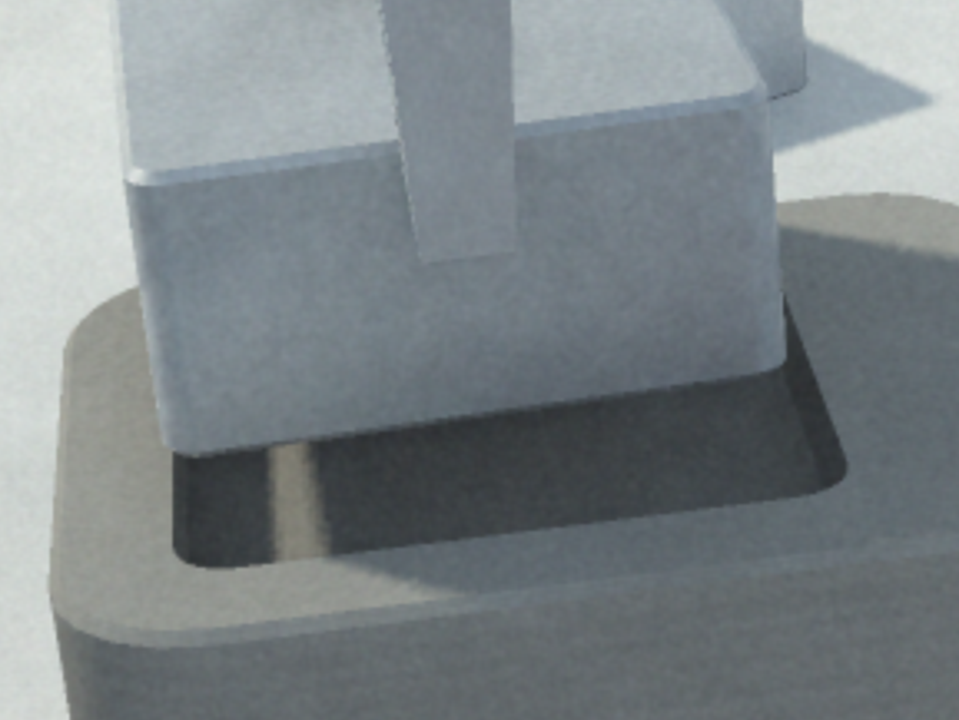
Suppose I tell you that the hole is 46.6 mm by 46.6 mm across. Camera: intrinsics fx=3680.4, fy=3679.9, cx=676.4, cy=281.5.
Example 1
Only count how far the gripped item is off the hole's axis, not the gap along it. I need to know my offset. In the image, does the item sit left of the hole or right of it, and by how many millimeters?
Left of it, 2.4 mm
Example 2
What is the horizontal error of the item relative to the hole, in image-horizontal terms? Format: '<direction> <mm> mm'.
left 2.4 mm
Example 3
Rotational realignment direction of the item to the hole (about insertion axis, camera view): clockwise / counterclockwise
clockwise
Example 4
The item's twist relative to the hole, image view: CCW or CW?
CCW
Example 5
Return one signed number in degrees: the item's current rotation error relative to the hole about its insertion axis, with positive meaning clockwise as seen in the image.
-2.5
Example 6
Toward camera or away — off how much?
6.8 mm away from the camera.
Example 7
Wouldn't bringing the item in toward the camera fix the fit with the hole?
Yes
